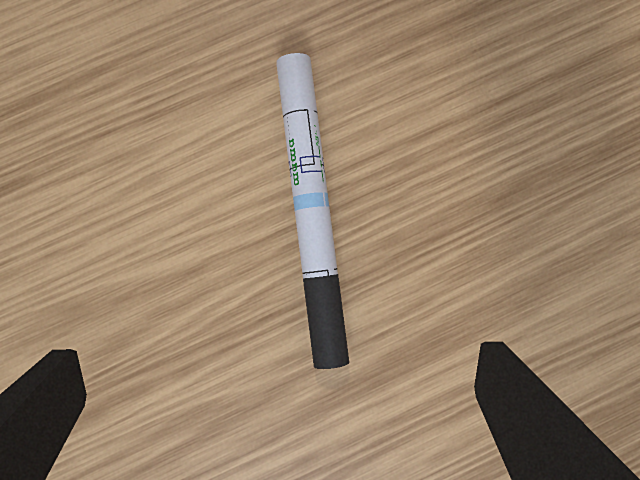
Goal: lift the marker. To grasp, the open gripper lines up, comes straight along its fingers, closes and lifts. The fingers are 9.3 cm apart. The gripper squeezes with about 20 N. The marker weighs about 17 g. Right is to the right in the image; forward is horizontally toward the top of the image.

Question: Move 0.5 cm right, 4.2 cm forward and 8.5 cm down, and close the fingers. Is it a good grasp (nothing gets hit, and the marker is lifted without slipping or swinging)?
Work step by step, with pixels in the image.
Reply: Open fingertips: (193, 222) and (414, 220)
Their height above the table: 2.4 cm
Way in: clear.
Between the pads: nothing. They close 0.6 cm short of it.
Answer: No

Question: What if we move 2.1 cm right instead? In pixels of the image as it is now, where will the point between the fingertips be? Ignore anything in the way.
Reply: (368, 368)

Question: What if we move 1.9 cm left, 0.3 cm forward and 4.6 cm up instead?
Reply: (126, 420)
